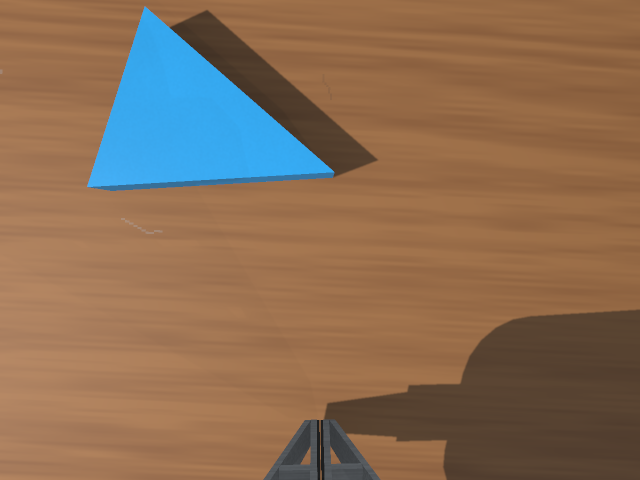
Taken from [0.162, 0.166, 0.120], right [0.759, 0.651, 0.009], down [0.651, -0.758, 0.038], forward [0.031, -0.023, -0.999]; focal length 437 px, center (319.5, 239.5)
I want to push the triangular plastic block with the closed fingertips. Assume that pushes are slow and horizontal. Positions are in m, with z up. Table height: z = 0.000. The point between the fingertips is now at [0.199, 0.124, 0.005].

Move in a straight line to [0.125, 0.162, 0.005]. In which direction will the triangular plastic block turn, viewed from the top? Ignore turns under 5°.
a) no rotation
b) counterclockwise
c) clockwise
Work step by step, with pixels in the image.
The push goes from [320, 432] to [200, 145].
In the image, it goes mostly up.
The center of mass is at [196, 128].
The push's line passes through the center of mass.
Pushing up, through the center of mass, slides it with almost no turn.
Answer: a

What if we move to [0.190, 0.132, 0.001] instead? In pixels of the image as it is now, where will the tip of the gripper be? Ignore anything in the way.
[314, 382]

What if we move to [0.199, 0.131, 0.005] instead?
[336, 413]
